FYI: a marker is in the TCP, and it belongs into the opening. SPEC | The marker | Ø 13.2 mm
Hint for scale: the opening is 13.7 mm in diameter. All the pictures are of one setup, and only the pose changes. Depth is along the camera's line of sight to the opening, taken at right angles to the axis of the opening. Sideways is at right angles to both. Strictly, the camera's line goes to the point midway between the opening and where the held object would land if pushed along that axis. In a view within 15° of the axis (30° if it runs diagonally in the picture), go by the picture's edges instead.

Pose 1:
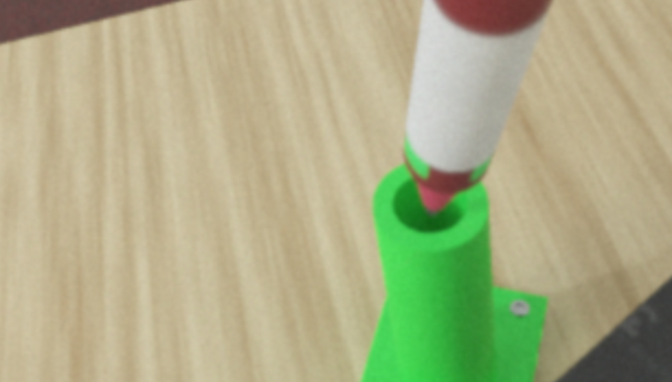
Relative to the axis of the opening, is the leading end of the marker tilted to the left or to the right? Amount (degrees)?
left, 5.9°
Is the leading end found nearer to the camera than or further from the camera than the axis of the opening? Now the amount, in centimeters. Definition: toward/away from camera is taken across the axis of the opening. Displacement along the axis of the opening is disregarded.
nearer, 0.24 cm
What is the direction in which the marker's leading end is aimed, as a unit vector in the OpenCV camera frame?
[0.10, 0.42, 0.90]

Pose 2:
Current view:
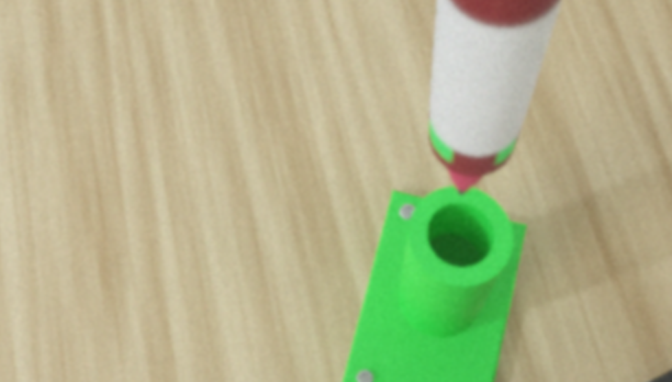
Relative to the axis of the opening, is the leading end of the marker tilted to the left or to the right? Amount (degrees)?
right, 1.5°
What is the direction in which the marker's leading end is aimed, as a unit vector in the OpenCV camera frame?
[0.15, 0.39, 0.91]

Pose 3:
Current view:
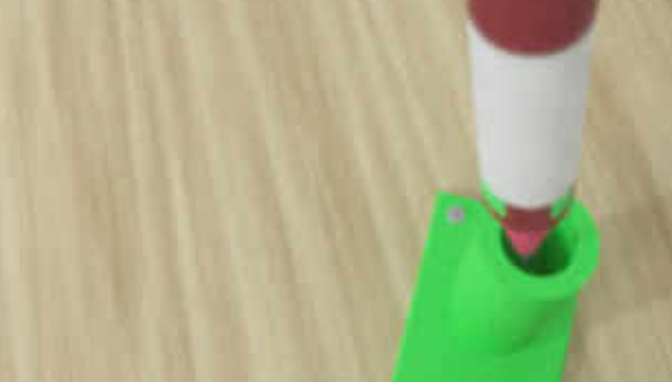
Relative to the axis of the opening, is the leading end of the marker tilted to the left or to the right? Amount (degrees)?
right, 7.8°
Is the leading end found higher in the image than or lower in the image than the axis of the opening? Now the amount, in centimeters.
lower, 0.38 cm
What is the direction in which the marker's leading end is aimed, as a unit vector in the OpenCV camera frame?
[0.24, 0.48, 0.85]
